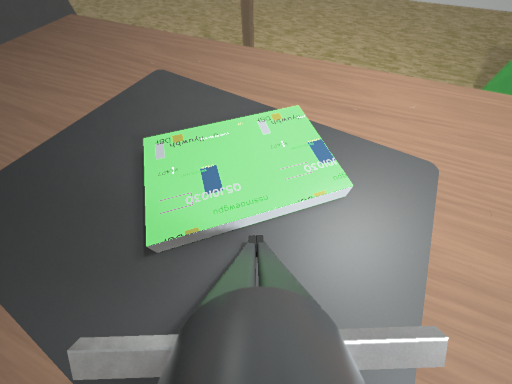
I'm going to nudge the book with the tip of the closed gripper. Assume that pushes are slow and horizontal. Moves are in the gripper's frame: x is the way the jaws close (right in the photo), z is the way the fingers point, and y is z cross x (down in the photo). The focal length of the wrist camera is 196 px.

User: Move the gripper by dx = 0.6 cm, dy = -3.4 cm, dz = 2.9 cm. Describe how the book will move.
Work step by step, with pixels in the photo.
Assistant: The push goes from [256, 241] to [260, 196].
In the photo, it goes mostly up.
The center of mass is at [240, 166].
The push's line passes right of the center of mass.
Pushing up, right of the center of mass, turns it counterclockwise.
Answer: It slides, and turns counterclockwise by about 5° (seen from above).
